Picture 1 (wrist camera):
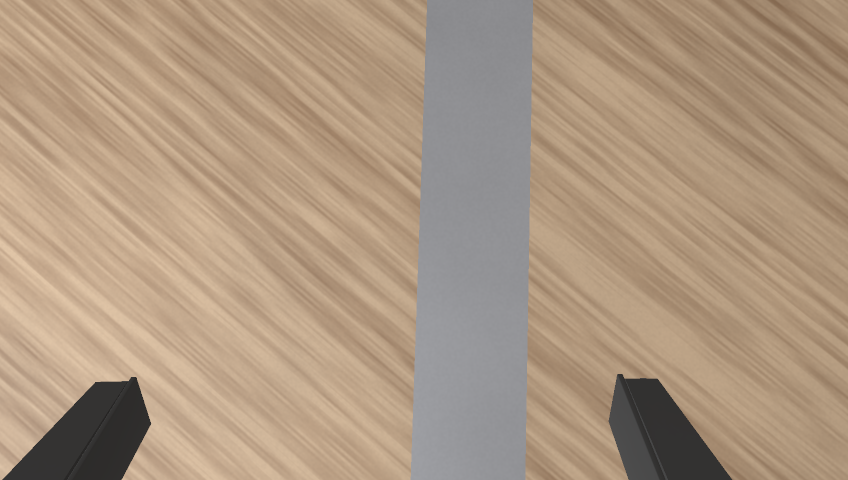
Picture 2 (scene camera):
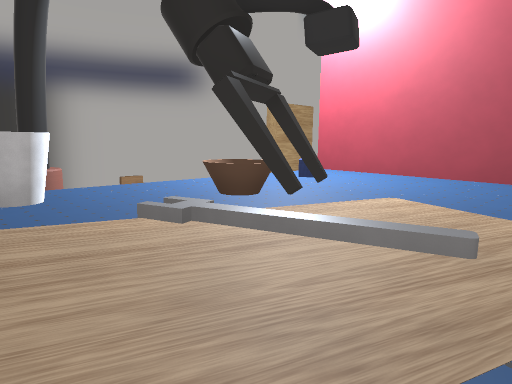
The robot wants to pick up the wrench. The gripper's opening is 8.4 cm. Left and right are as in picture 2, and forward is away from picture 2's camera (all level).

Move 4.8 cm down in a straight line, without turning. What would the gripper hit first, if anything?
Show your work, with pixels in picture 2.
Path of the gripper's tip: [311, 185] to [309, 236]
Height above the table: 4.0 cm to -0.8 cm
After 3.8 cm, a finger hits the table at [316, 218].
Answer: The table
